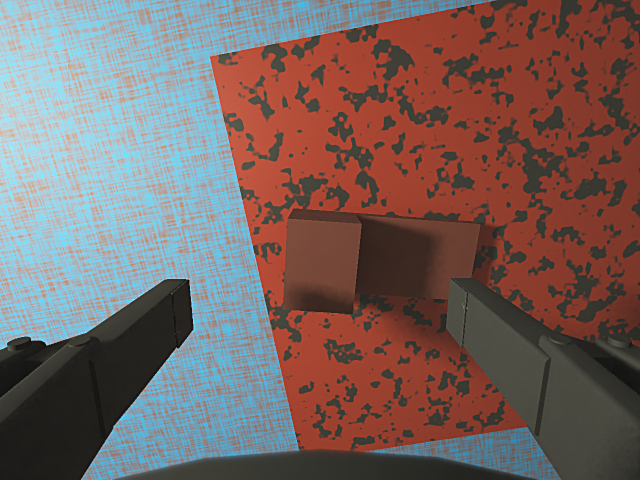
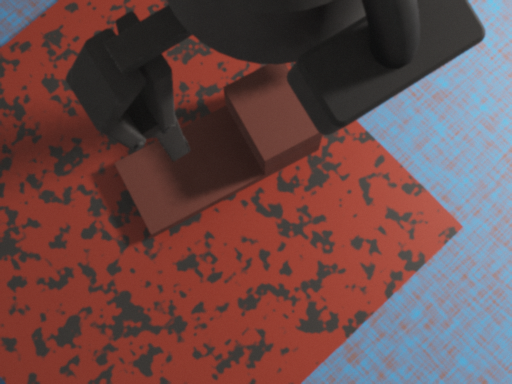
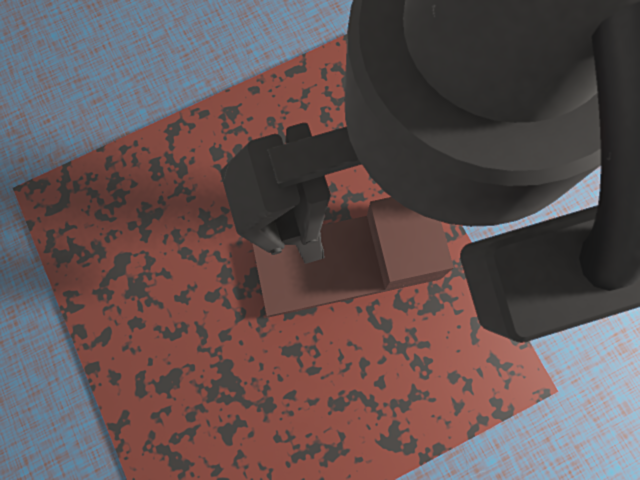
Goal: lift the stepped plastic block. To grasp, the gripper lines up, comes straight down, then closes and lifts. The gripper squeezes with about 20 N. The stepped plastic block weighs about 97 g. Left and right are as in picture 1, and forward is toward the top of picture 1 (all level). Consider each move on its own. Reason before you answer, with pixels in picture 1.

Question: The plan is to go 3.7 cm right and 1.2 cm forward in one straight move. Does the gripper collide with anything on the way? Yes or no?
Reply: Path of the gripper's tip: (319, 304) to (408, 276)
Height above the table: 7.3 cm to 7.3 cm
Nothing is in the way.
Answer: No

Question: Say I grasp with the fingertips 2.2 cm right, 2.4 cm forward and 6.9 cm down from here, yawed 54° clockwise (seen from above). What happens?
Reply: Open fingertips: (302, 146) and (404, 289)
Their height above the table: 0.4 cm
Way in: a finger hits the stepped plastic block at (422, 283).
Answer: A finger hits the stepped plastic block on the way in.

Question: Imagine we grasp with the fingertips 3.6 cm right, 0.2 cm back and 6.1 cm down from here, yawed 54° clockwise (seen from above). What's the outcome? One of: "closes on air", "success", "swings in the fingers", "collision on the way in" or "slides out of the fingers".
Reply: Open fingertips: (326, 192) and (427, 332)
Their height above the table: 1.2 cm
Way in: clear.
The fingers overlap it by 2.9 cm from their tips.
They meet a corner or a slope.
That's too steep for friction to hold.
Answer: slides out of the fingers

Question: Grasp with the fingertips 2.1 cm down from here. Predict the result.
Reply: Open fingertips: (207, 287) and (431, 286)
Their height above the table: 5.2 cm
Way in: clear.
Between the pads: nothing. They close 1.2 cm short of it.
Answer: The fingers miss it, and close on air.

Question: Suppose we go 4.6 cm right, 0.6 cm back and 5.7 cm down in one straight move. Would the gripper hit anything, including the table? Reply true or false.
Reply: Path of the gripper's tip: (319, 304) to (397, 274)
Height above the table: 7.3 cm to 1.7 cm
After 5.5 cm, a finger hits the stepped plastic block at (282, 307).
Answer: true
